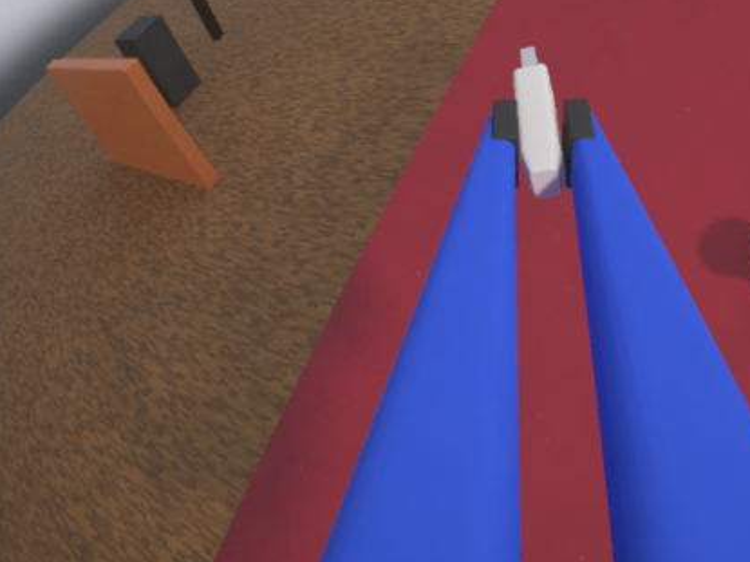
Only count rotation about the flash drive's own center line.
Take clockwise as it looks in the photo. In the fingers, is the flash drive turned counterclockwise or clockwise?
counterclockwise

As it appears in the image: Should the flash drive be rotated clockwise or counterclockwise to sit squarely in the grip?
clockwise
